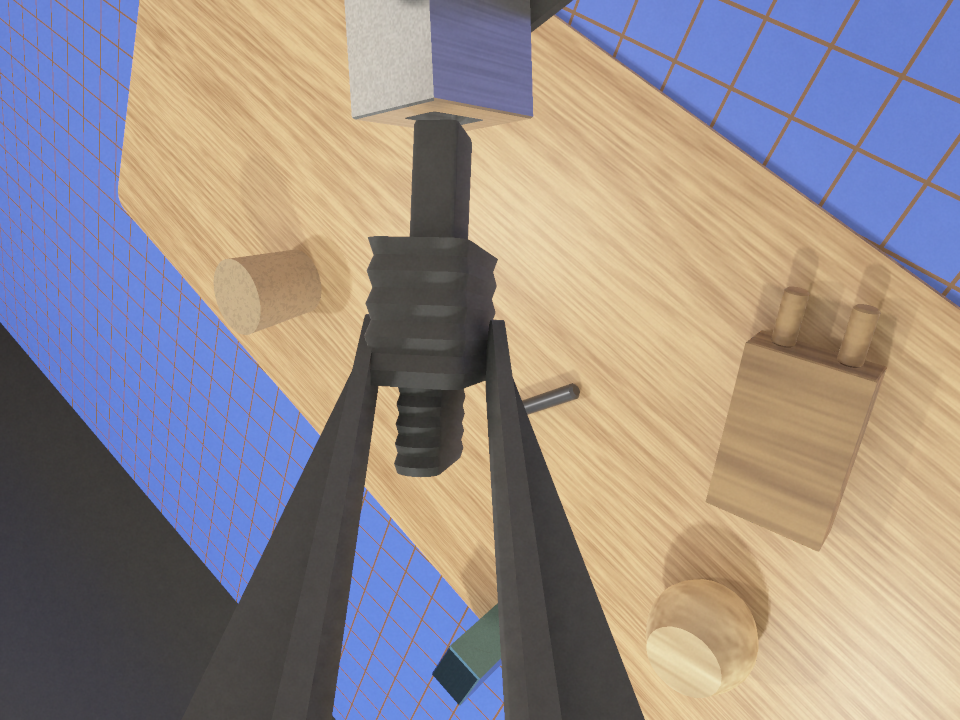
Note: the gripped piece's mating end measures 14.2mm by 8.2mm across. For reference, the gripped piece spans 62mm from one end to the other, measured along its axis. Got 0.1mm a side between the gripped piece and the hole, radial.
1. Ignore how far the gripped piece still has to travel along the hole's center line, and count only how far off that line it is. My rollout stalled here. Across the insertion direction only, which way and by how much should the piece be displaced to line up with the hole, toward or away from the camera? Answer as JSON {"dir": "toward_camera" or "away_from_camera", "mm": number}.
{"dir": "away_from_camera", "mm": 5.1}
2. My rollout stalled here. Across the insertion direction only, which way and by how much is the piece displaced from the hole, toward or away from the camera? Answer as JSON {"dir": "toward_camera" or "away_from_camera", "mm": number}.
{"dir": "toward_camera", "mm": 5.1}
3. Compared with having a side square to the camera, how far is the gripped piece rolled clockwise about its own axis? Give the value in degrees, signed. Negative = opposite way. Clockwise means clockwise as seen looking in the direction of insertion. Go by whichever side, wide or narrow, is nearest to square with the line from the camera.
-13.8
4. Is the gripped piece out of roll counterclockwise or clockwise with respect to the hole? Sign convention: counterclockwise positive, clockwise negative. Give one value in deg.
-30.8
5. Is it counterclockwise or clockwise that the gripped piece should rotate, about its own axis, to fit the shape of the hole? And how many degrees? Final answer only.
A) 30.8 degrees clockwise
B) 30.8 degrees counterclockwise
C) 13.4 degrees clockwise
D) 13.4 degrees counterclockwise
B
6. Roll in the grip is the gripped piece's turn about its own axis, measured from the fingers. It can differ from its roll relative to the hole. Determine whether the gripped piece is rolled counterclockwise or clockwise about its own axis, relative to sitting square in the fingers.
Counterclockwise
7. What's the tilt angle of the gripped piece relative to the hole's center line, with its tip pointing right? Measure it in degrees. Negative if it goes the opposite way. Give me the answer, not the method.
5.0
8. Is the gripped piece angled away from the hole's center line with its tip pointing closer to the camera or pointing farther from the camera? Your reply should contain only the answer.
Farther
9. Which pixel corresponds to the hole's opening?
[444, 119]
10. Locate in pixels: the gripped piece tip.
[444, 130]
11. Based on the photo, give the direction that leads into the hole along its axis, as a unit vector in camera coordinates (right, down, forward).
[-0.04, -0.99, -0.14]
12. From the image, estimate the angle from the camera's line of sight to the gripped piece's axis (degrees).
74.7
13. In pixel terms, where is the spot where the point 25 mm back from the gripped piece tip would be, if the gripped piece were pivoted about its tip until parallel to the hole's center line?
[450, 266]
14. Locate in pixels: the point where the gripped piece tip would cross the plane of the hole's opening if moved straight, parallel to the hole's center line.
[443, 114]
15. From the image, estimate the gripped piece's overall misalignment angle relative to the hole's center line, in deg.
7.7
